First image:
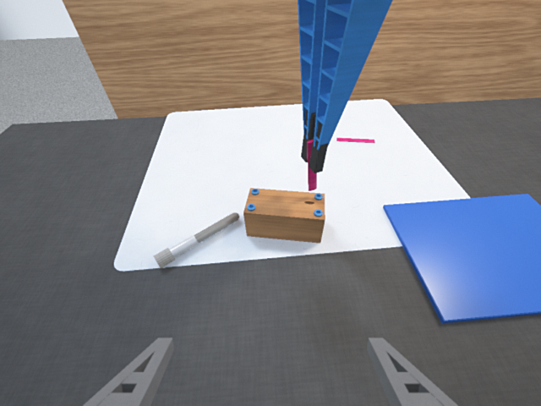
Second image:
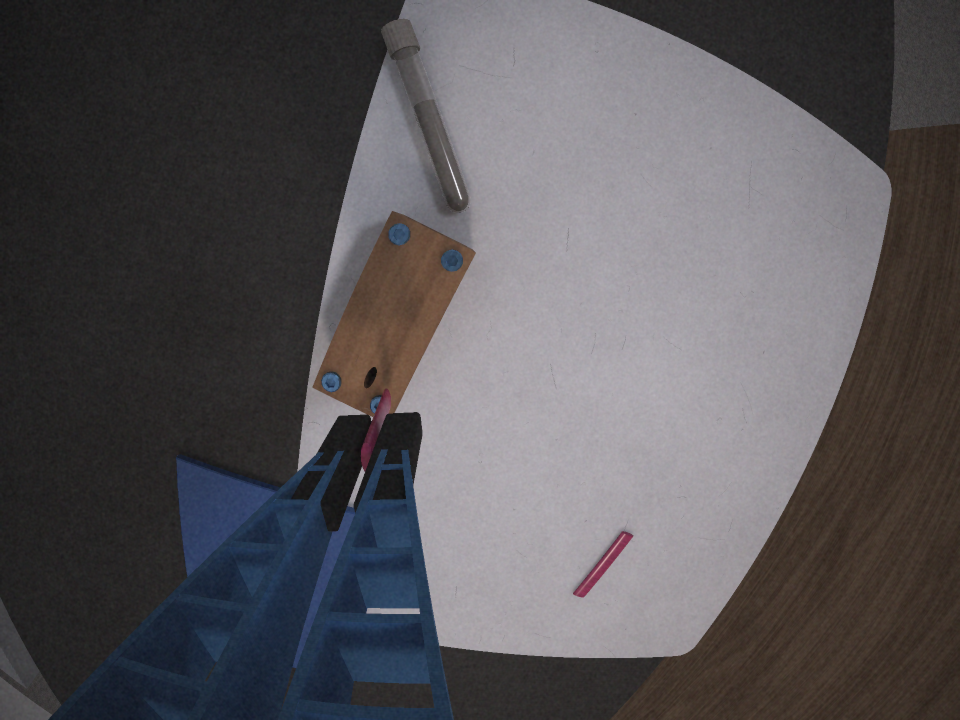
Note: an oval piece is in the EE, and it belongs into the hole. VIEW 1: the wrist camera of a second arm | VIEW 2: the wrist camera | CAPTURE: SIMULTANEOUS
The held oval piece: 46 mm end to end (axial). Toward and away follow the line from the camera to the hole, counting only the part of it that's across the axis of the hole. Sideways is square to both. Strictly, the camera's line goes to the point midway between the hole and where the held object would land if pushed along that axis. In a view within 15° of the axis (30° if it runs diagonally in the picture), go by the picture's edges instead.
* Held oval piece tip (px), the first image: [312, 189]
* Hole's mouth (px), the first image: [309, 202]
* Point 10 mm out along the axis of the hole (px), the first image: [310, 193]
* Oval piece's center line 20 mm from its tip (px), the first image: [312, 170]
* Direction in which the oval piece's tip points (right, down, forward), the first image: [0.11, 0.70, 0.71]
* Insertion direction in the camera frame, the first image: [0.02, 0.69, 0.72]
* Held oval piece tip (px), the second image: [386, 400]
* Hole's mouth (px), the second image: [370, 377]
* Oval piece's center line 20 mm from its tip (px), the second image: [379, 420]
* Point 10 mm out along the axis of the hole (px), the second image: [364, 387]
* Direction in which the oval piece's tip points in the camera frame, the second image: [-0.10, -0.20, 0.97]
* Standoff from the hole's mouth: 7.5 mm
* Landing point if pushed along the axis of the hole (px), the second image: [389, 391]
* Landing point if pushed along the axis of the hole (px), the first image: [311, 196]

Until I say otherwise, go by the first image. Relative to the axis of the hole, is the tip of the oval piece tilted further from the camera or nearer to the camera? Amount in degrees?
0°

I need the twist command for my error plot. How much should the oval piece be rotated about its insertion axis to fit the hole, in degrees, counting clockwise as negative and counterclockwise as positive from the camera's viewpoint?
-27°

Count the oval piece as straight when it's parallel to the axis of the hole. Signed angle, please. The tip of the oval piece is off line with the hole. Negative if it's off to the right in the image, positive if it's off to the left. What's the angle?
-5°

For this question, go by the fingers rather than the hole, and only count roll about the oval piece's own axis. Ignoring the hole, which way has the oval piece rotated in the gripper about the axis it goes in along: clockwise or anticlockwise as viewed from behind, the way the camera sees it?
clockwise

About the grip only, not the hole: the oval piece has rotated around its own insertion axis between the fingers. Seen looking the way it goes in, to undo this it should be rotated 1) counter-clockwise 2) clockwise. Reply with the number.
1

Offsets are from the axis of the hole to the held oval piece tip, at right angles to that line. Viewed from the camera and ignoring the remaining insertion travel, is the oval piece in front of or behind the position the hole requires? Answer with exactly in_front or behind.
behind

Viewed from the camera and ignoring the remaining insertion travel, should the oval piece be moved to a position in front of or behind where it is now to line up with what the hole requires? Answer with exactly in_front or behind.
in_front

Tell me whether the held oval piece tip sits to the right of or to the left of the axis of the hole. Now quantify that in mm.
1.1 mm right

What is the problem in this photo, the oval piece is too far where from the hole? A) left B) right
B
